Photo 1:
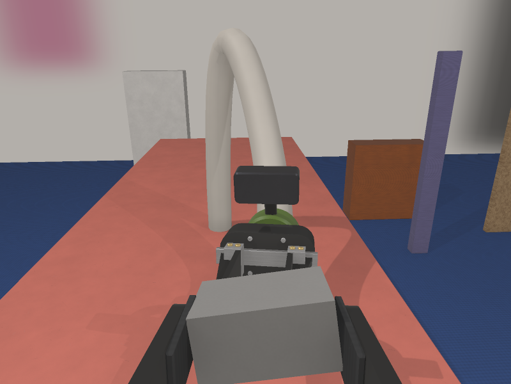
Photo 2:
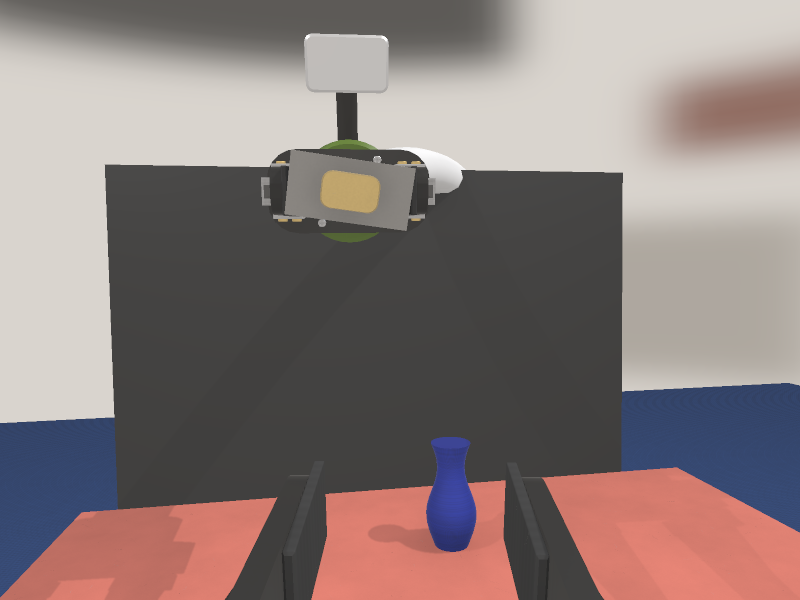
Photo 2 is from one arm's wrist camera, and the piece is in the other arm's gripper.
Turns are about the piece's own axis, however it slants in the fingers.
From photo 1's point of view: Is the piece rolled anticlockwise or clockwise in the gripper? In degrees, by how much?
8° anticlockwise
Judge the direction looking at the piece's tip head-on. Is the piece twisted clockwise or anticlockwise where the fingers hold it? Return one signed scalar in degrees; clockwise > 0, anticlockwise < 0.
8
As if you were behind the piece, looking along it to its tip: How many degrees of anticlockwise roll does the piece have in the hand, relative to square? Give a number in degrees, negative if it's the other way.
8
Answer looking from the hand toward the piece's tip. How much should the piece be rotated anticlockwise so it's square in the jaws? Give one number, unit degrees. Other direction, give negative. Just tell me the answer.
-8
